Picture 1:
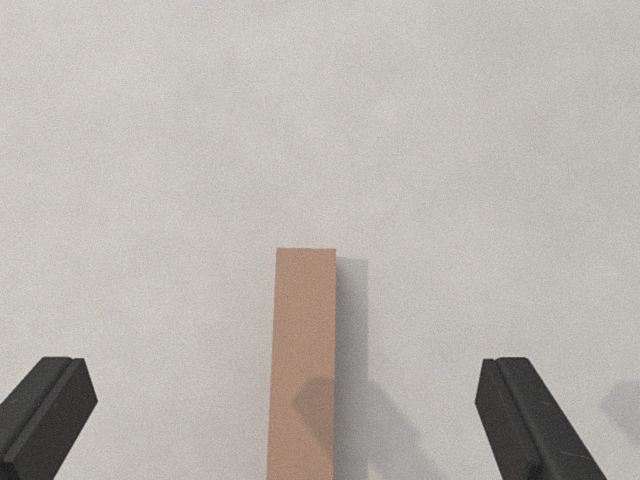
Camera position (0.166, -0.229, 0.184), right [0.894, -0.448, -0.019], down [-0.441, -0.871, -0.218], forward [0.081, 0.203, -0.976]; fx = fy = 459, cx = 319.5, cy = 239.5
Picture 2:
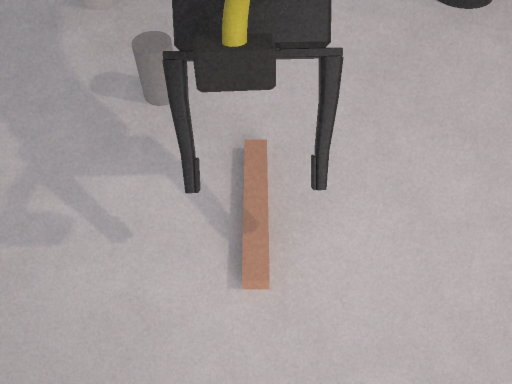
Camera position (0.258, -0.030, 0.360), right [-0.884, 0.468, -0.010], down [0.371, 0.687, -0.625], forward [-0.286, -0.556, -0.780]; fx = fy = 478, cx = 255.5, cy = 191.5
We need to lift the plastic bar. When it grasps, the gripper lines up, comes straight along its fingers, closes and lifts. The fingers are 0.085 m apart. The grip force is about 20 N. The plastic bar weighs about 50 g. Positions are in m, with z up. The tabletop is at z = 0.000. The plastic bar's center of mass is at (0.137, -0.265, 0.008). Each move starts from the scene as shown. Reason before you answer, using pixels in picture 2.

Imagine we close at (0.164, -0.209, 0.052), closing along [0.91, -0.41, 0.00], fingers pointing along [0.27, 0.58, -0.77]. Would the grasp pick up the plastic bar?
Open fingertips: (202, 241) and (313, 235)
Their height above the table: 0.052 m
Way in: clear.
Between the pads: nothing. They close 0.049 m to the side of it.
Answer: No

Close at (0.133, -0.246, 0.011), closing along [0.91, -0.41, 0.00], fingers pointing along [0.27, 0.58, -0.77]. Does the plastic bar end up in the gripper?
Open fingertips: (222, 220) and (317, 215)
Their height above the table: 0.011 m
Way in: clear.
The fingers overlap it by 0.011 m from their tips.
Width at the pads: 0.023 m
Once gripped, the pads press on it head-on.
Weight: about 50 g
Center of mass: (255, 207)
The pads can hold that.
Answer: Yes.

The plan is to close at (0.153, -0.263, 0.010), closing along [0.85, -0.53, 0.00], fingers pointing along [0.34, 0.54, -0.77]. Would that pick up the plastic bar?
Open fingertips: (195, 211) and (288, 216)
Their height above the table: 0.010 m
Way in: clear.
The fingers overlap it by 0.012 m from their tips.
Width at the pads: 0.022 m
Once gripped, the pads press on it head-on.
Weight: about 50 g
Center of mass: (255, 207)
The pads can hold that.
Answer: Yes

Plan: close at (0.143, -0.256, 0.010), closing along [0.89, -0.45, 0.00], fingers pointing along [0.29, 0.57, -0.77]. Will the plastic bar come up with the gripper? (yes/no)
Open fingertips: (207, 217) and (301, 214)
Their height above the table: 0.010 m
Way in: clear.
The fingers overlap it by 0.013 m from their tips.
Width at the pads: 0.022 m
Once gripped, the pads press on it head-on.
Weight: about 50 g
Center of mass: (255, 207)
The pads can hold that.
Answer: yes

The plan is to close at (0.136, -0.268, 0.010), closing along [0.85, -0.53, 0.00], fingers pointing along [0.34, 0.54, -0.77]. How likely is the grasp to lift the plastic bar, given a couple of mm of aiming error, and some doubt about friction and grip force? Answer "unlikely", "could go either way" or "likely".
Open fingertips: (209, 200) and (301, 205)
Their height above the table: 0.010 m
Way in: clear.
The fingers overlap it by 0.013 m from their tips.
Width at the pads: 0.023 m
Once gripped, the pads press on it head-on.
Weight: about 50 g
Center of mass: (255, 207)
The pads can hold that.
Answer: likely

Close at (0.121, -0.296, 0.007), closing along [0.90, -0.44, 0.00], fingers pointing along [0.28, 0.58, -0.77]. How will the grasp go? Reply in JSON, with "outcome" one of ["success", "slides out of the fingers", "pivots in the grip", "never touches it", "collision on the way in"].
Open fingertips: (211, 180) and (298, 177)
Their height above the table: 0.007 m
Way in: clear.
The fingers overlap it by 0.017 m from their tips.
Width at the pads: 0.022 m
Once gripped, the pads press on it head-on.
Weight: about 50 g
Center of mass: (255, 207)
The pads can hold that.
Answer: {"outcome": "success"}

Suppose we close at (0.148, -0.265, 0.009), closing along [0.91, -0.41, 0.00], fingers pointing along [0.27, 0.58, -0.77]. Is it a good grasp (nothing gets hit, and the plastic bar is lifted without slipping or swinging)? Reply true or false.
Open fingertips: (198, 214) and (291, 209)
Their height above the table: 0.009 m
Way in: clear.
The fingers overlap it by 0.015 m from their tips.
Width at the pads: 0.022 m
Once gripped, the pads press on it head-on.
Weight: about 50 g
Center of mass: (255, 207)
The pads can hold that.
Answer: true
